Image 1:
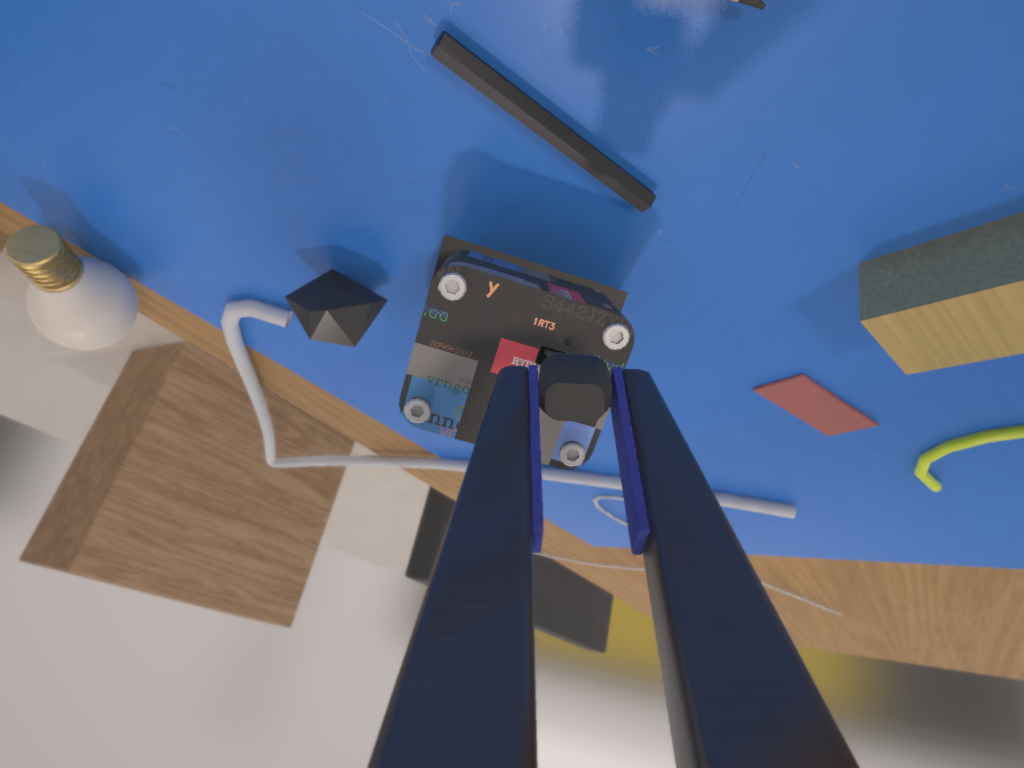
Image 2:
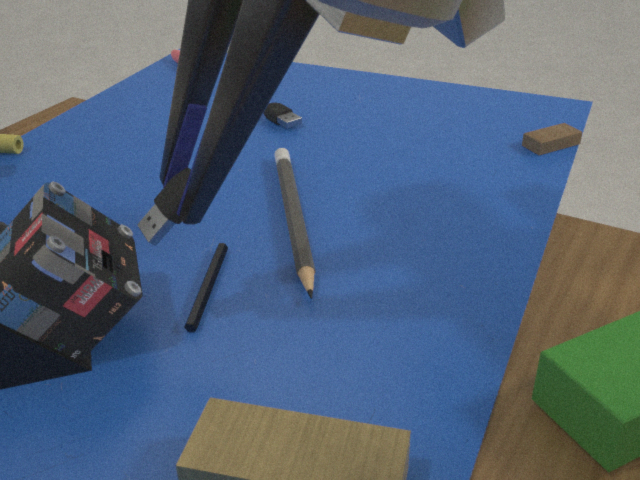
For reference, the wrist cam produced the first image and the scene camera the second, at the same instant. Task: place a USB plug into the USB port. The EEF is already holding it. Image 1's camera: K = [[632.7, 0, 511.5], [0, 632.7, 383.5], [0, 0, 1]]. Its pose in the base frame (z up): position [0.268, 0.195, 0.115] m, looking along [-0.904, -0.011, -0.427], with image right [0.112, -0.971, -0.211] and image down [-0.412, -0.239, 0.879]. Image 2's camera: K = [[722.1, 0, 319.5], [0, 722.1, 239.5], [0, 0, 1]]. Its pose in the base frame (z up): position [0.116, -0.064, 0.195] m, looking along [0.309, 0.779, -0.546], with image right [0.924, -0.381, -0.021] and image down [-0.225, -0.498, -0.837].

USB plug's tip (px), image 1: (573, 362)
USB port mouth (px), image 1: (561, 360)
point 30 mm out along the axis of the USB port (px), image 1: (573, 399)
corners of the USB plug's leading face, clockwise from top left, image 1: (547, 351), (599, 354), (598, 373), (546, 370)
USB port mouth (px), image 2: (107, 261)
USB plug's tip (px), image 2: (146, 235)
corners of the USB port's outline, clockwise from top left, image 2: (101, 249), (111, 255), (113, 273), (102, 267)
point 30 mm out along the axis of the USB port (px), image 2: (157, 207)
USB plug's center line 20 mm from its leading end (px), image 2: (179, 197)
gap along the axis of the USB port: 17.7 mm
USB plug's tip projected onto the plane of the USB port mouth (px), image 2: (117, 266)
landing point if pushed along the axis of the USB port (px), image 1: (565, 343)
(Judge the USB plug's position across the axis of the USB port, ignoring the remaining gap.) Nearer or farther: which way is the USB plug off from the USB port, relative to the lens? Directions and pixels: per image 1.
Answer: Nearer
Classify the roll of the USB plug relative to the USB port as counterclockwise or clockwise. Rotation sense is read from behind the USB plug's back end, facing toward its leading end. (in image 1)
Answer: counterclockwise
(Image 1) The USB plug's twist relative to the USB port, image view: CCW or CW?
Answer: CCW
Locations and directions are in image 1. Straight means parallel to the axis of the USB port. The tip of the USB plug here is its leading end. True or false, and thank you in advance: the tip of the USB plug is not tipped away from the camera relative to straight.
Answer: False
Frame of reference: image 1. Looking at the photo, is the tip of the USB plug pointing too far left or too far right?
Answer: It's pointing too far right.
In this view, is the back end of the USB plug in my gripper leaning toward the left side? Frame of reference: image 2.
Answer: Yes
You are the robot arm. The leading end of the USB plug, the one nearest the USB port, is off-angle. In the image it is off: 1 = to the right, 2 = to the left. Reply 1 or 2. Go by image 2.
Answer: 1
